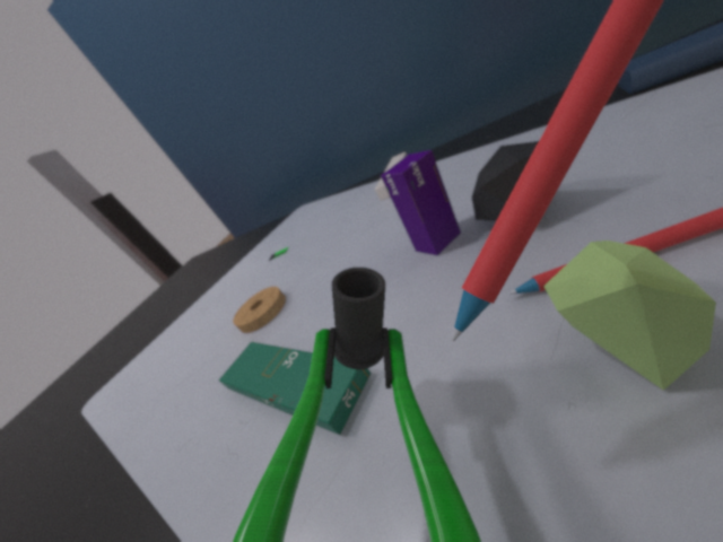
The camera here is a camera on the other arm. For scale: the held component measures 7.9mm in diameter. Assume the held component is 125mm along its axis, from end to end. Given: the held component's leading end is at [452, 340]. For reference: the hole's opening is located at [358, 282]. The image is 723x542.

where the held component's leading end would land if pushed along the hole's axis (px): [450, 348]
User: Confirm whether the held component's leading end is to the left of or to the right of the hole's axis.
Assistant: right
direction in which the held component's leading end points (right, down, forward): [-0.41, 0.89, 0.18]
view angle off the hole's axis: 50 deg
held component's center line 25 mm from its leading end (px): [504, 246]
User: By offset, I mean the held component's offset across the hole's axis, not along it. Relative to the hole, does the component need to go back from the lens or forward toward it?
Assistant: Back from the lens, 21 mm.
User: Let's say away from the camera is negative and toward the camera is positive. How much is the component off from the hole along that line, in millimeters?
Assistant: +21 mm
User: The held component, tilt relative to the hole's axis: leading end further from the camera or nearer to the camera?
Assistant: nearer
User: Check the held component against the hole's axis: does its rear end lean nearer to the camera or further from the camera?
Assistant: further
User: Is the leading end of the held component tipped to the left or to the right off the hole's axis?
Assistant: left
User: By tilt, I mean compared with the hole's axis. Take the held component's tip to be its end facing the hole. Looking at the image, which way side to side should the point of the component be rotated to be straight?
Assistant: Right
